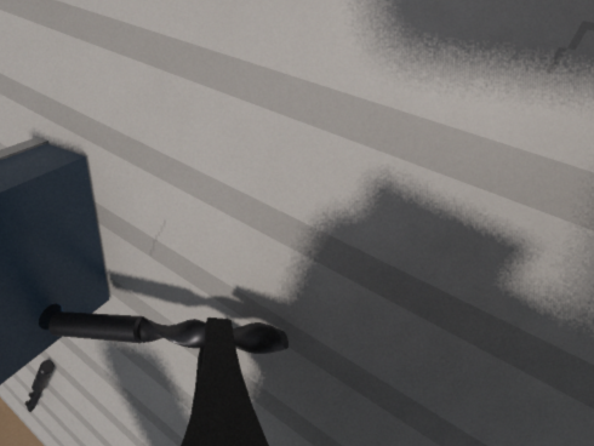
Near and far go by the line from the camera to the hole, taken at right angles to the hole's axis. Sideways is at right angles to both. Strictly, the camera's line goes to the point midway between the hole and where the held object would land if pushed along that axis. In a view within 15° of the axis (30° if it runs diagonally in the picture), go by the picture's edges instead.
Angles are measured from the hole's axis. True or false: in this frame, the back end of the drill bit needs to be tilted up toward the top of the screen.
False
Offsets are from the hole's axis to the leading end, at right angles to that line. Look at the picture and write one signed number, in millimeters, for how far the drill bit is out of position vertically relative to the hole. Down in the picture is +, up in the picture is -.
+0.6 mm
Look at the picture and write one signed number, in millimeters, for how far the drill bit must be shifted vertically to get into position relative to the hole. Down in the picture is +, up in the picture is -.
-0.6 mm
